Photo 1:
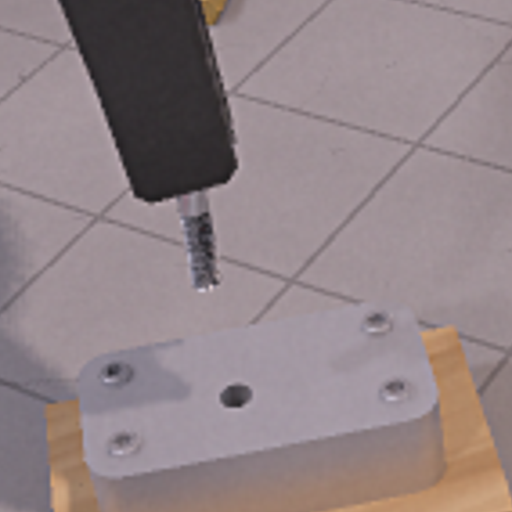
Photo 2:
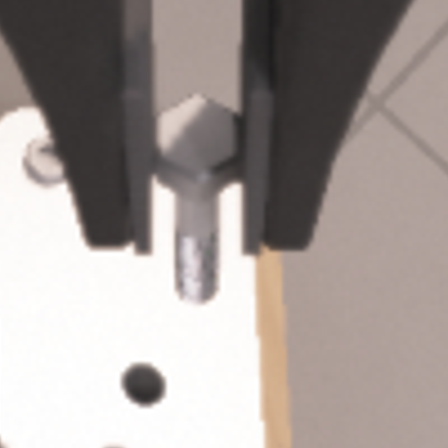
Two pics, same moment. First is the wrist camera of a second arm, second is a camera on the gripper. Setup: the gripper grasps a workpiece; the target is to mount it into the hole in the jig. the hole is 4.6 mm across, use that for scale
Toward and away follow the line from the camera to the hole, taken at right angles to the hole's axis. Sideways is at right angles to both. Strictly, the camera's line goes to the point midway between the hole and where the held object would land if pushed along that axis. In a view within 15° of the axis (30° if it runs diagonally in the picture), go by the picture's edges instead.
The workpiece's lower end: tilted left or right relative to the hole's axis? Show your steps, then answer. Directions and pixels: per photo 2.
Lower end at (197, 285)
20 mm back along its center line: (197, 145)
If it were straight, that would be at (257, 152)
The difference has a component of 58.7 px left
At about 13.8 px/mm, that's 58.7 / 13.8 = 4.3 mm
Its upper end leans asin(4.3 / 20) = 12° that way, so its lower end points right
=> Right
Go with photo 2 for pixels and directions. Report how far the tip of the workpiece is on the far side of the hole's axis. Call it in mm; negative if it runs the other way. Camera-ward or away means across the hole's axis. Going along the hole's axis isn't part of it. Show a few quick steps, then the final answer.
Photo 2: lower end at (197, 285), hole at (143, 384)
Photo 1: lower end at (207, 283), hole at (235, 395)
Let g be the gap along the axis, d the offset away from photo 2's camera, and s the offset to the right in photo 2
s ≈ 0.7 mm
In photo 2 it looks 9.1 mm out along the axis: 0.46 g + 0.89 d = 9.1
In photo 1 it looks 14.9 mm out along the axis: 0.74 g - 0.3 d - 0.61 s = 14.9
Solving: g = 20.6 mm, d = -0.4 mm
=> -0.4
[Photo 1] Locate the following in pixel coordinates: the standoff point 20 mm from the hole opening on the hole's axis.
(212, 284)
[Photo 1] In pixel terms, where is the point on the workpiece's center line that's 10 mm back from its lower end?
(195, 214)
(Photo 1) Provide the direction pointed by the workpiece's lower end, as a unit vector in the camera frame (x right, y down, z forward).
[0.08, 0.91, 0.41]
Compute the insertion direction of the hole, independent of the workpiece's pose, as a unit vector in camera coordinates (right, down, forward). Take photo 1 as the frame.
[0.06, 0.80, 0.60]
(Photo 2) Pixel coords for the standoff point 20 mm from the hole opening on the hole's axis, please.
(190, 280)
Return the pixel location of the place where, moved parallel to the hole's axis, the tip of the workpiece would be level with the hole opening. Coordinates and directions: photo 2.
(148, 392)
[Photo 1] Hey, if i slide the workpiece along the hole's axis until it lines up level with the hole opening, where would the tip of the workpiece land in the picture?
(231, 398)
